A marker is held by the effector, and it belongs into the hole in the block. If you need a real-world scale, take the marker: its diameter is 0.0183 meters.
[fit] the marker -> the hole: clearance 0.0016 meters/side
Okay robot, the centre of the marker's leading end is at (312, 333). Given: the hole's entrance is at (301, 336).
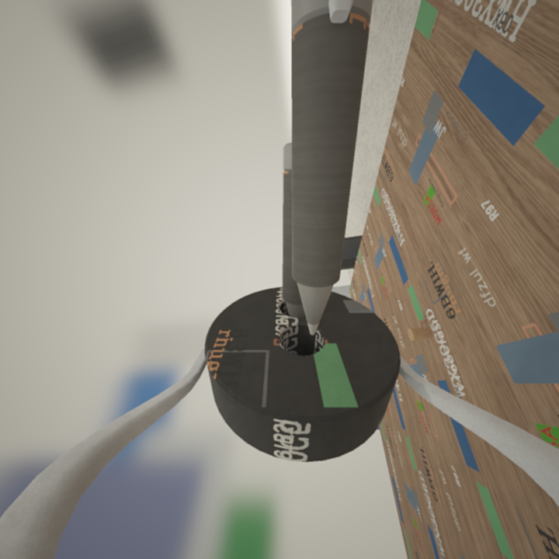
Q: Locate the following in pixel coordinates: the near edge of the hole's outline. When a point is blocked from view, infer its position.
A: (300, 353)
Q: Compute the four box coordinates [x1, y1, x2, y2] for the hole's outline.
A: [279, 323, 324, 353]
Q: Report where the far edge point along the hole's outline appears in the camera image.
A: (303, 323)
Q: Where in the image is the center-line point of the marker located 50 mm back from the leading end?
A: (318, 222)
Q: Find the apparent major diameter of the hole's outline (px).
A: 45 px
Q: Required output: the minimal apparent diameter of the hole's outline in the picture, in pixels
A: 30 px
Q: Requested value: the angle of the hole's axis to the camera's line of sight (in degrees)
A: 49°
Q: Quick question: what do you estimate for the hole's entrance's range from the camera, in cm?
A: 10.4 cm
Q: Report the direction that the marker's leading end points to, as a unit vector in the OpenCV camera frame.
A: [0.03, 0.88, 0.47]
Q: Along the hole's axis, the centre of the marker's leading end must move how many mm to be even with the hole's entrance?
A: 4.7 mm
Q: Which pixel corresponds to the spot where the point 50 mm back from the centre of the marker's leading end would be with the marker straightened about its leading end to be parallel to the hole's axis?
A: (322, 221)
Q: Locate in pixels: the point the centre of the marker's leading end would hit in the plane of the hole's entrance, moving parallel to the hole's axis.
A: (311, 341)
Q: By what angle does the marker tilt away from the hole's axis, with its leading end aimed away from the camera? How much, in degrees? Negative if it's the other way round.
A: 3
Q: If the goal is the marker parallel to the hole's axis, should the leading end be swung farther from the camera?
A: No
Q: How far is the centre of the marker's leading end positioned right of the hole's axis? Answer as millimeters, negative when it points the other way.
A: 4.7
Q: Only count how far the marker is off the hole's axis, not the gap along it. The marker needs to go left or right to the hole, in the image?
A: Left
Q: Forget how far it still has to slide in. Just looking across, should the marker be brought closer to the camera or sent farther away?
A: farther away
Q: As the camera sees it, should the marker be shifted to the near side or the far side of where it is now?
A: the far side
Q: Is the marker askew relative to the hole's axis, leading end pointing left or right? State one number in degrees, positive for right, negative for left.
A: 1
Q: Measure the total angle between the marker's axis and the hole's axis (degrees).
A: 3°
